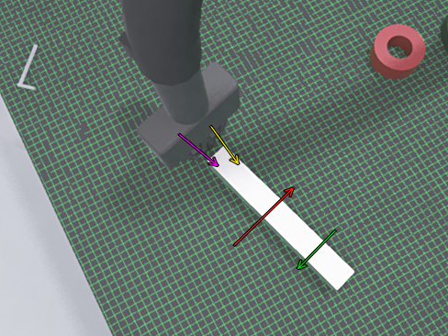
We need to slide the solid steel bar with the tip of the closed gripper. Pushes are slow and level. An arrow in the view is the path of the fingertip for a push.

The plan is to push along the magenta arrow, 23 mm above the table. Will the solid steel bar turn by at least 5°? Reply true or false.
false
